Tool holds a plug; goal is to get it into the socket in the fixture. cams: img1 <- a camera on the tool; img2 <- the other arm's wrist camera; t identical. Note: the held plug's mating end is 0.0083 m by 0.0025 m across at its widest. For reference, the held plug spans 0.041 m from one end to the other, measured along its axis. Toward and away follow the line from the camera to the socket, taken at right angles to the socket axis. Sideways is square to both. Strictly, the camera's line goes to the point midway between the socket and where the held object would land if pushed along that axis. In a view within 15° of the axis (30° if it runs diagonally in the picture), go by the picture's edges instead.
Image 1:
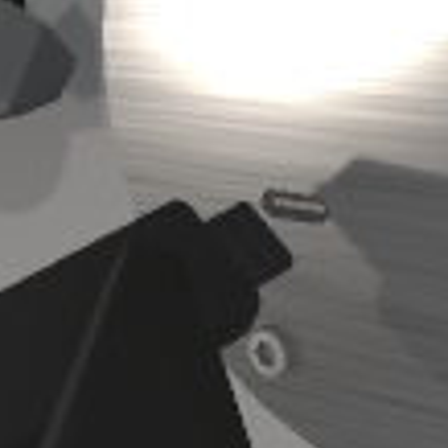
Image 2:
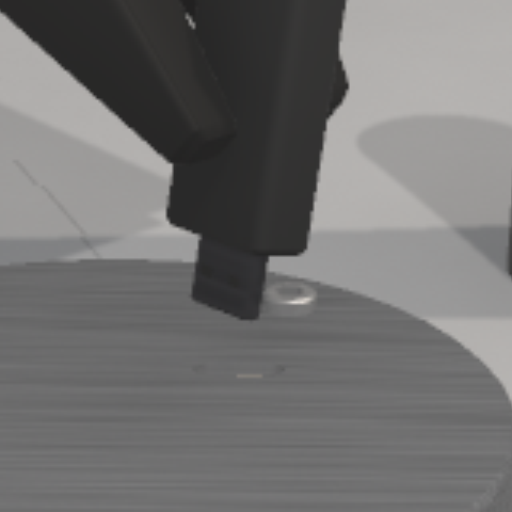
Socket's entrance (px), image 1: (294, 207)
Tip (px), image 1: (267, 233)
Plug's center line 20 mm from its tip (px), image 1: (104, 326)
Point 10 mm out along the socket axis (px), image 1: (227, 233)
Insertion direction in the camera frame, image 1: [0.66, -0.14, 0.74]
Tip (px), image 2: (224, 309)
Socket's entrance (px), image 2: (238, 368)
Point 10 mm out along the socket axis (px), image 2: (236, 272)
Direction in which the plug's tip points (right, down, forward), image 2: [-0.20, 0.94, 0.28]
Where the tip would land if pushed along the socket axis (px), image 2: (226, 364)
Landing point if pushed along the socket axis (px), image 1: (304, 218)
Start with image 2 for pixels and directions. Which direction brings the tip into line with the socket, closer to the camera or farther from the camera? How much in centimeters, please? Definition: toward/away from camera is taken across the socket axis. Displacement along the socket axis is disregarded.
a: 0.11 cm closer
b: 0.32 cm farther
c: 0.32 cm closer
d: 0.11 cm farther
a
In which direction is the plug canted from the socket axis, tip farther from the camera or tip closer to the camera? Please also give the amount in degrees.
10 degrees closer
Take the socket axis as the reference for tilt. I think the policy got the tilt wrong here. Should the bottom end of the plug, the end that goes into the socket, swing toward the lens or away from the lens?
away
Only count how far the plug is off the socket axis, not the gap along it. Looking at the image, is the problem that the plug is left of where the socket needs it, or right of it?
It's left of it.
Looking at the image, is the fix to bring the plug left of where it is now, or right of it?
The fix is to bring it right.
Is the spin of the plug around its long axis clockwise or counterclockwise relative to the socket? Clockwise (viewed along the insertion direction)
Clockwise
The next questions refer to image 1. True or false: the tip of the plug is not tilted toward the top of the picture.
False
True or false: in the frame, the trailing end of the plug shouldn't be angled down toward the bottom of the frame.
True
